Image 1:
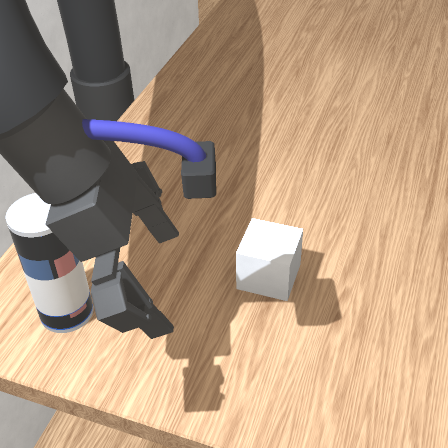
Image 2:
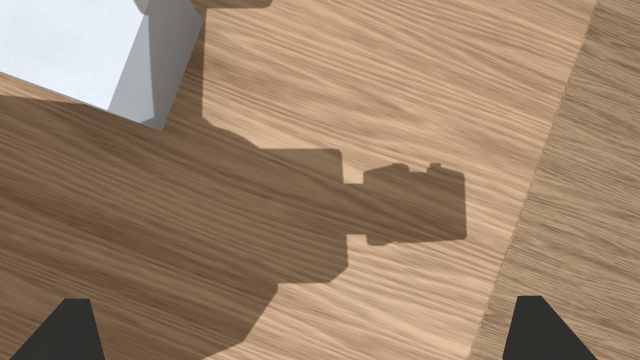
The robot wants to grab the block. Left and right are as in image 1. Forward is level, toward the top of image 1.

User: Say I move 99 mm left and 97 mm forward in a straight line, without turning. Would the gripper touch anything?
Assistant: Yes
